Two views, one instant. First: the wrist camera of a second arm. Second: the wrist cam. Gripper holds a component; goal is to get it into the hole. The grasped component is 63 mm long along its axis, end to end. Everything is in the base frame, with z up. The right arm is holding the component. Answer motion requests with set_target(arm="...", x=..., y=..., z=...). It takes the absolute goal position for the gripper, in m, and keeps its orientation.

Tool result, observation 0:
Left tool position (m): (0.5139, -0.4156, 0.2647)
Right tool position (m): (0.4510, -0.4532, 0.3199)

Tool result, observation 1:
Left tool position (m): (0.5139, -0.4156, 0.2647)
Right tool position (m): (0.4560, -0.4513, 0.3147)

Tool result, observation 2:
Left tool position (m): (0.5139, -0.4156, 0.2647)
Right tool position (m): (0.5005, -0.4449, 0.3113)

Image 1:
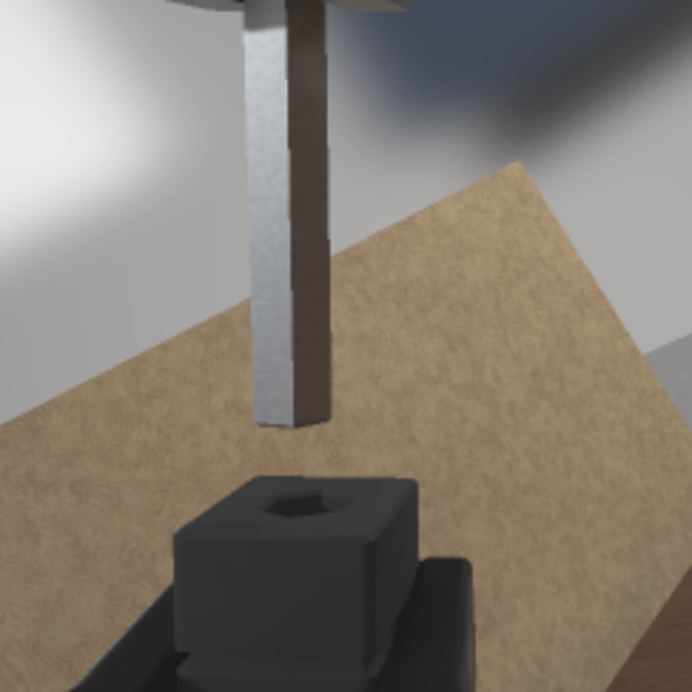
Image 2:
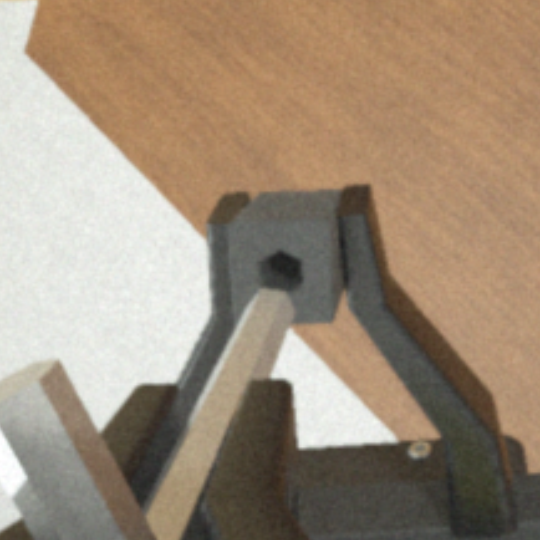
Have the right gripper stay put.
set_target(arm="right", x=0.5005, y=-0.4449, z=0.3113)

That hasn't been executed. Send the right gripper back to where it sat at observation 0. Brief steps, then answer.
Now at (0.5005, -0.4449, 0.3113)
Move by (-0.0495, -0.0083, 0.0086)
x: 0.5005 - 0.0495 = 0.4510
y: -0.4449 - 0.0083 = -0.4532
z: 0.3113 + 0.0086 = 0.3199
Final answer: set_target(arm="right", x=0.4510, y=-0.4532, z=0.3199)
